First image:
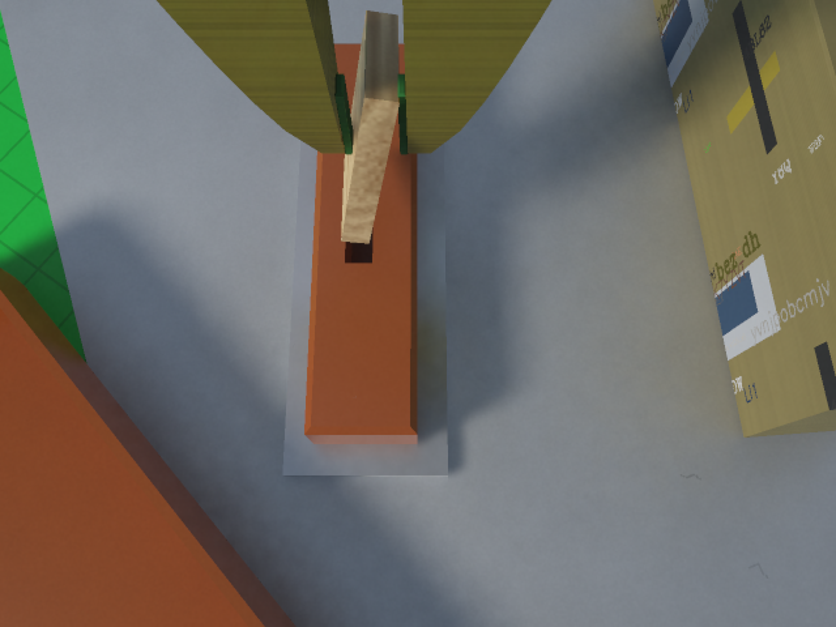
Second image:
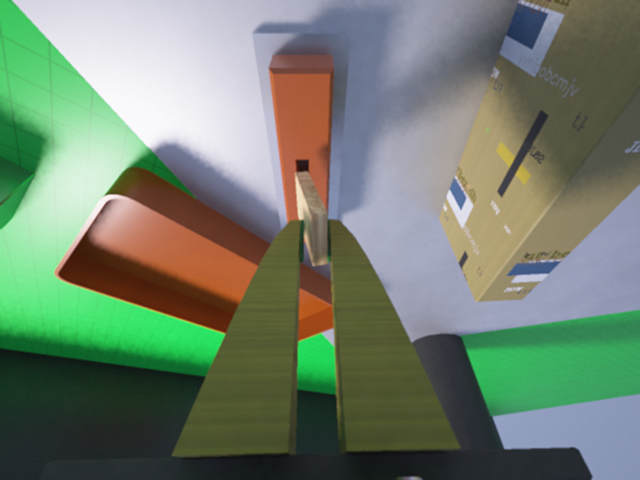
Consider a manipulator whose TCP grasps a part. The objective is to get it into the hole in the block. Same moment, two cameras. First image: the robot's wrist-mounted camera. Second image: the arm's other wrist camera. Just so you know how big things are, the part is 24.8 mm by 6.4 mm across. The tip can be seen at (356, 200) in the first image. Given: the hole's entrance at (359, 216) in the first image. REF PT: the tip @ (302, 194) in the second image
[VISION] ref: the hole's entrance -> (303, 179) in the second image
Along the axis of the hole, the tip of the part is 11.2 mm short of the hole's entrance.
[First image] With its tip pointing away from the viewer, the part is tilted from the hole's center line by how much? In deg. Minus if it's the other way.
-12
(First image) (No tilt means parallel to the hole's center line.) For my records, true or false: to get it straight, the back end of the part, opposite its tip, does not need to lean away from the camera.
True
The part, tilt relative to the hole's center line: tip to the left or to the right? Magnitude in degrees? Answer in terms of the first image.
13° left
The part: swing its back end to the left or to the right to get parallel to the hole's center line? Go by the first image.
Left
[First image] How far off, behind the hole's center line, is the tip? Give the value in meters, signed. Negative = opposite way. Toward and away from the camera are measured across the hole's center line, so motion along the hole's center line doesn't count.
-0.001
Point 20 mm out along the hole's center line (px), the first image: (353, 179)
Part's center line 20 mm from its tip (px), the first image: (366, 141)
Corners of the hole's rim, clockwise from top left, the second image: (295, 159), (308, 159), (309, 197), (298, 197)
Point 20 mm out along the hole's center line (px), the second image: (302, 204)
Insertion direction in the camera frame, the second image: [-0.02, -0.75, 0.66]
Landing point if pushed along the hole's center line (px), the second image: (303, 181)
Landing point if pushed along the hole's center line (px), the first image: (359, 220)
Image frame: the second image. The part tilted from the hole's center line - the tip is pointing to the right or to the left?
Left
